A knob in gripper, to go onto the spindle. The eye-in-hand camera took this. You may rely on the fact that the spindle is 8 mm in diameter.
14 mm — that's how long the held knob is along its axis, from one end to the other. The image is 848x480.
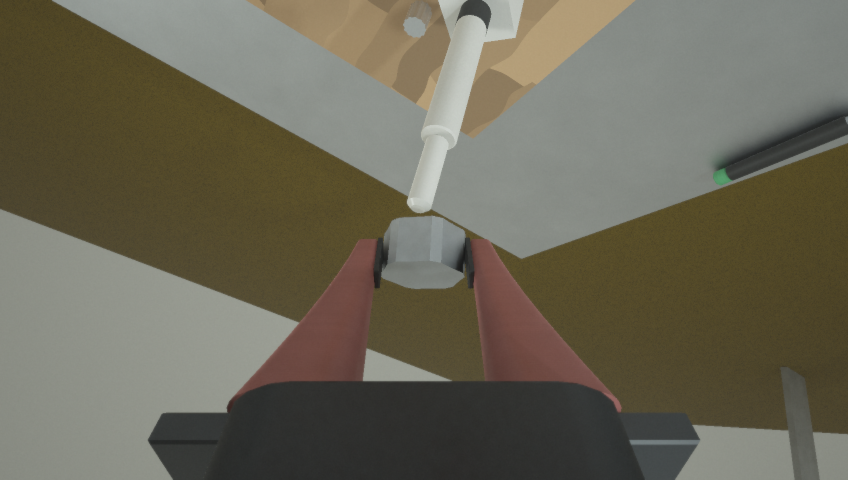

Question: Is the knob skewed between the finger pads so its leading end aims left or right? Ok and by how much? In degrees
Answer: Right, 3.4°
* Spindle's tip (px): (417, 209)
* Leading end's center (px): (424, 233)
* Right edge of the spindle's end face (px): (424, 211)
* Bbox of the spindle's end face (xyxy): [410, 205, 424, 213]
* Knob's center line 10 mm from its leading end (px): (422, 263)
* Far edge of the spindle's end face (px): (416, 212)
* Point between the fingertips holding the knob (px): (423, 245)
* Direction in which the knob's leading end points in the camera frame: [0.06, -0.91, 0.42]
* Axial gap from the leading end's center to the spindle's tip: 8.2 mm
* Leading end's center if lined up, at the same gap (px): (411, 231)
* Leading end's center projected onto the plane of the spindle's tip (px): (430, 211)
